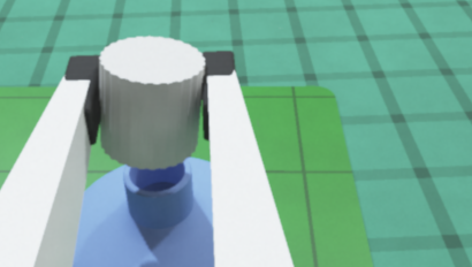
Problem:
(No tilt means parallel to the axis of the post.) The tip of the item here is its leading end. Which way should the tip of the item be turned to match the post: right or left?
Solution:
Right

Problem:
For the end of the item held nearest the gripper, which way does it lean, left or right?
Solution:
right

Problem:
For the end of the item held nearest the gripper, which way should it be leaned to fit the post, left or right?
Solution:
left

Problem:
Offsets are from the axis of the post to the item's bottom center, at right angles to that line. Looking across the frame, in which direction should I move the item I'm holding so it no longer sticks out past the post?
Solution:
To the right.

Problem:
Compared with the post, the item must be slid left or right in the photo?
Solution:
Right

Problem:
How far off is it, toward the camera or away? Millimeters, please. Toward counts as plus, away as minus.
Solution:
+5 mm

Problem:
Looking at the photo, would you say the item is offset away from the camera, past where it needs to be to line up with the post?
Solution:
No

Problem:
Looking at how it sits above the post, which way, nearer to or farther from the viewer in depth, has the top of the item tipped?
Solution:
Away from the viewer

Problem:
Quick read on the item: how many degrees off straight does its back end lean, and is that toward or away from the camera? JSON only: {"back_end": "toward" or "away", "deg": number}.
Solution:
{"back_end": "away", "deg": 6}
